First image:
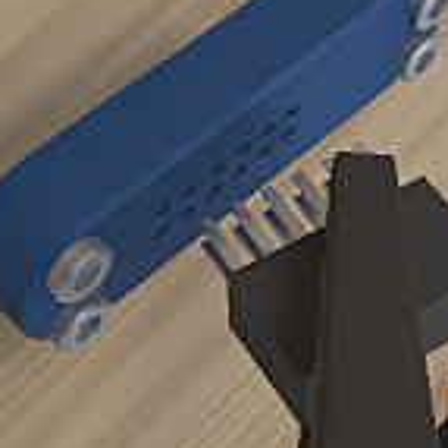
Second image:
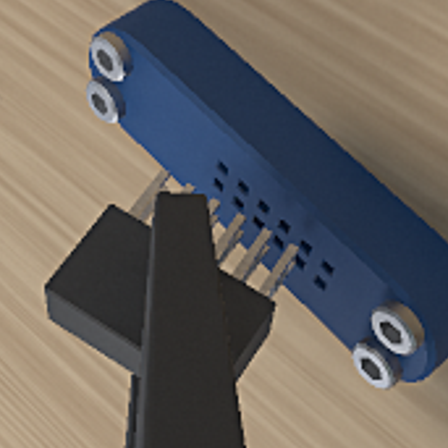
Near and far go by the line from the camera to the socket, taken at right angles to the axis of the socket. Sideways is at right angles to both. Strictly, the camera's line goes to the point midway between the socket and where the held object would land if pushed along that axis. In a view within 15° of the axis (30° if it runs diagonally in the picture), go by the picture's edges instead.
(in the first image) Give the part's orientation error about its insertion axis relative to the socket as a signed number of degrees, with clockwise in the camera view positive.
-1.8°
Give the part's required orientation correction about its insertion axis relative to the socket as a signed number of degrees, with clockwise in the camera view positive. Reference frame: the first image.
1.8°
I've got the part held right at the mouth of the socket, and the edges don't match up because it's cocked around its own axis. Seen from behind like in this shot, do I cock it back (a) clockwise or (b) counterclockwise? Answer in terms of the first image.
a
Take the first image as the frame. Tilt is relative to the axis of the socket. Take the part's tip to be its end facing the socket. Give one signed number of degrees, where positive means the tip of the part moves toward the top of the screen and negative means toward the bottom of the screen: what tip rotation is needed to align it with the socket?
-9.1
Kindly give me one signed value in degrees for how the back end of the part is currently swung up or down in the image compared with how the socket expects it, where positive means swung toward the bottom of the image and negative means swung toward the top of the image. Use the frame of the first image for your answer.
+9.1°
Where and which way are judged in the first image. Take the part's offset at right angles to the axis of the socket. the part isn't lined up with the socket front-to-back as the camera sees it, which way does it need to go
forward, toward the camera
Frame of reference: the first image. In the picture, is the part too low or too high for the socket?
It's too high in the picture.
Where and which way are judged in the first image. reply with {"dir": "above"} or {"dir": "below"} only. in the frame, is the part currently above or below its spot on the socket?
{"dir": "above"}
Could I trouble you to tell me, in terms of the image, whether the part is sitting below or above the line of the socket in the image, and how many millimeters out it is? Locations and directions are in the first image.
Above, 2 mm
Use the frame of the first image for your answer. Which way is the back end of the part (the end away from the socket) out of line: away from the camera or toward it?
Toward it
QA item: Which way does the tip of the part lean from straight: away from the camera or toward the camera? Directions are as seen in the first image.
The tip leans 12.9° away from the camera.
